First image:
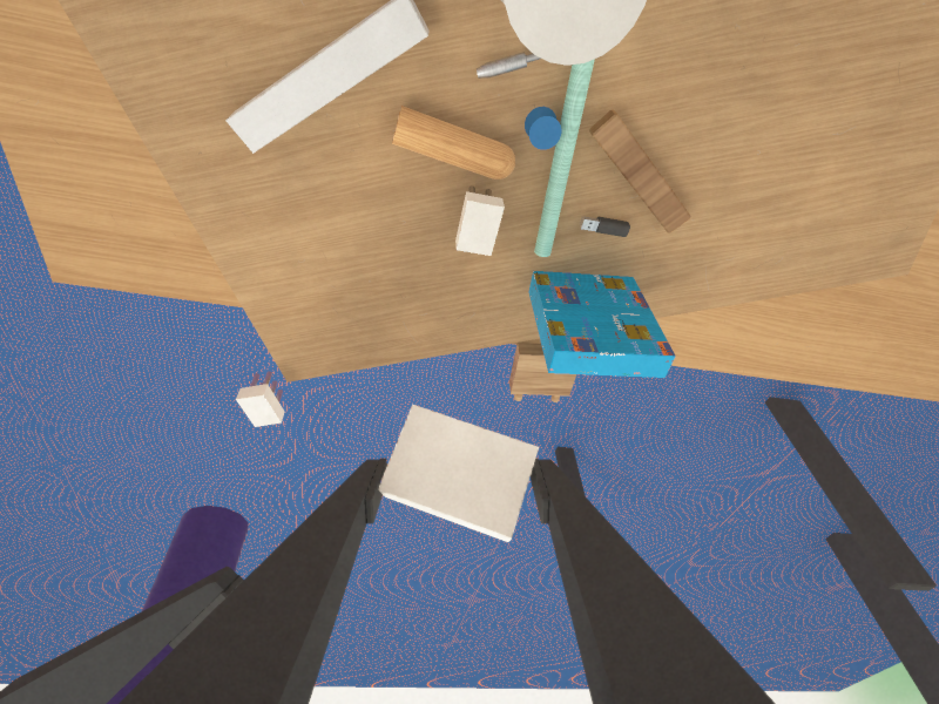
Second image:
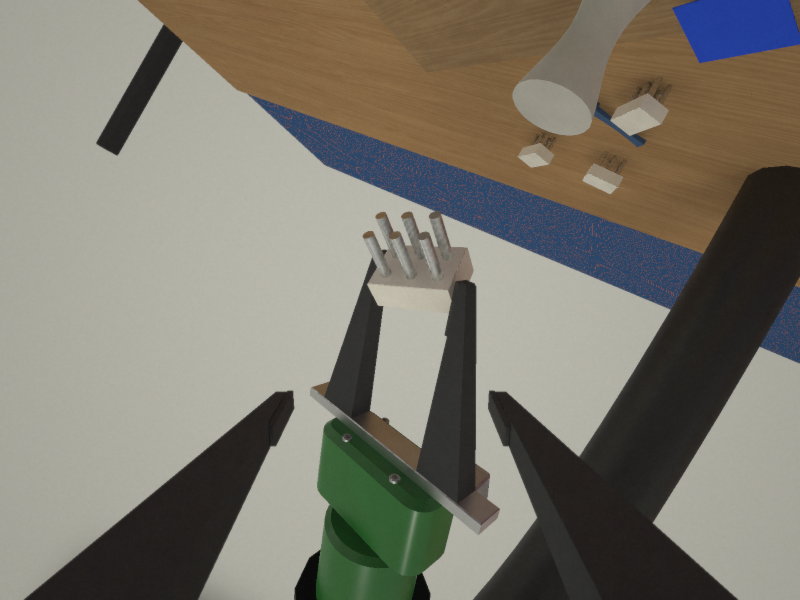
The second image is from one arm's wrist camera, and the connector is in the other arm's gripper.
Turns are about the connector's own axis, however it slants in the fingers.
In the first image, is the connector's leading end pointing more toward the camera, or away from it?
away
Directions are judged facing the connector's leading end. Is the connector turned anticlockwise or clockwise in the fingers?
anticlockwise
